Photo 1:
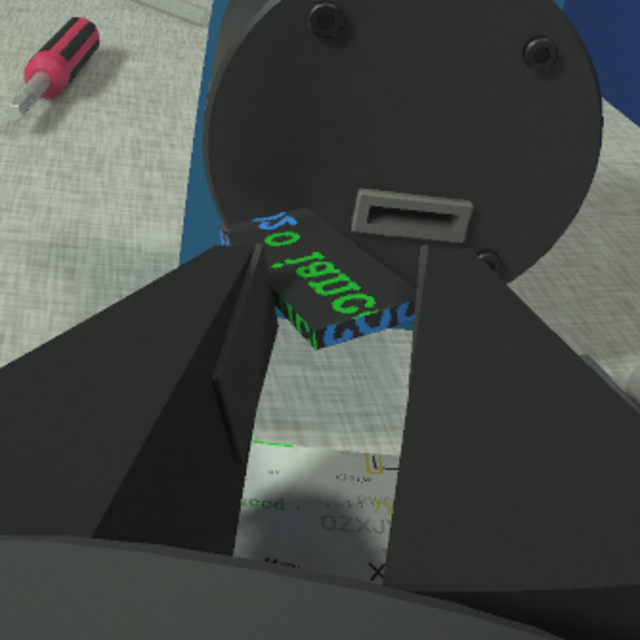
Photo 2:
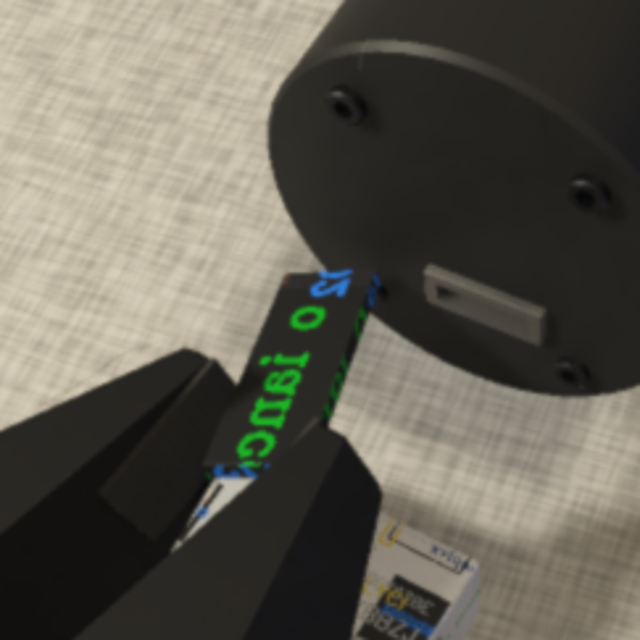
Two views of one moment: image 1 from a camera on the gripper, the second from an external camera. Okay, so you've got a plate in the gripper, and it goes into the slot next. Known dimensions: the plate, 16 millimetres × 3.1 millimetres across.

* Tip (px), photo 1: (264, 225)
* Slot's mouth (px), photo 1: (413, 219)
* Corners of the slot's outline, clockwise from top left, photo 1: (369, 205), (459, 215), (455, 232), (366, 223)
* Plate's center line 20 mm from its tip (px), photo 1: (304, 262)
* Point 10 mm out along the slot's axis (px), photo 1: (422, 247)
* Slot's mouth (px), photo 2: (482, 309)
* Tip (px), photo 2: (332, 278)
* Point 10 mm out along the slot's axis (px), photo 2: (453, 356)
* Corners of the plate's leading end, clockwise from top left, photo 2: (285, 272), (375, 268), (380, 283), (290, 287)
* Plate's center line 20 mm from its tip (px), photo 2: (300, 358)
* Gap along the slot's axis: 3 mm
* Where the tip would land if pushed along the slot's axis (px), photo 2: (341, 265)
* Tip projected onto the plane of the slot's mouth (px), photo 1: (264, 217)
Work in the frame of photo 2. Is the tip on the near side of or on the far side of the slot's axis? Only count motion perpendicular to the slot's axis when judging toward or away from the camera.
Far side
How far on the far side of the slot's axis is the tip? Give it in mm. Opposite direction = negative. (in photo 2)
13
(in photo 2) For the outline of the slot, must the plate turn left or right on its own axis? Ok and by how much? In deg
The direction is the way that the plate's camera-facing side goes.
14.9 degrees right
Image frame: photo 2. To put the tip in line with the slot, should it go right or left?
Right
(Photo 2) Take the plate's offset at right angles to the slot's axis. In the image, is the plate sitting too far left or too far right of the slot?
Left
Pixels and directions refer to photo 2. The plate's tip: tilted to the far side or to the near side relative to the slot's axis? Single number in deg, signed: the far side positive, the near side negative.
18.6
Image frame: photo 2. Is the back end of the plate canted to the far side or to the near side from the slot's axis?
Near side
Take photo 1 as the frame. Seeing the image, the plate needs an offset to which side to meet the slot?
The right
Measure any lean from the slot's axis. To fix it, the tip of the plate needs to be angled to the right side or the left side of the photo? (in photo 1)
It needs to be angled to the right side.
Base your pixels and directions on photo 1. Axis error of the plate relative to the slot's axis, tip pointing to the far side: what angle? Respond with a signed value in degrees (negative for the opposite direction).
8.2
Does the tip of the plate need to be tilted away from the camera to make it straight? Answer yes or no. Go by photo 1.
no
